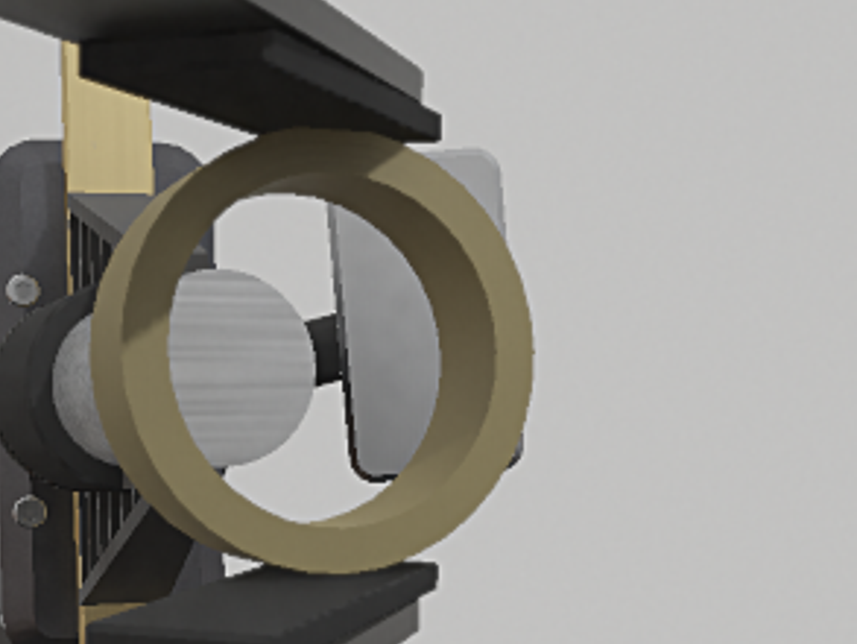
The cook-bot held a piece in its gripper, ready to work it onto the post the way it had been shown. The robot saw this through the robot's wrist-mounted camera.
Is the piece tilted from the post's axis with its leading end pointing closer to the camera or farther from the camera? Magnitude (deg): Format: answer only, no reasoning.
0°
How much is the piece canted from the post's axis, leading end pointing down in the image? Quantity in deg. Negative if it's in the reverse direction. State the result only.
0
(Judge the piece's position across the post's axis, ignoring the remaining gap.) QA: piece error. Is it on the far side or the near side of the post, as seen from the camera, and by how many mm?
Near side, 3 mm
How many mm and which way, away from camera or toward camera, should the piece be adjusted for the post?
3 mm away from the camera.
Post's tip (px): [223, 368]
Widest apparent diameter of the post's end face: 199 px
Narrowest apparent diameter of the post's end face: 187 px
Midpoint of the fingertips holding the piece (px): [365, 354]
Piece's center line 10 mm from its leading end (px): [338, 350]
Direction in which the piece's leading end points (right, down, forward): [-0.41, -0.01, 0.91]
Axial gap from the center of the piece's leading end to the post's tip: 28 mm
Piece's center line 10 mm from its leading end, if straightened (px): [338, 350]
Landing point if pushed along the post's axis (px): [194, 377]
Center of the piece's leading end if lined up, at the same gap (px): [326, 347]
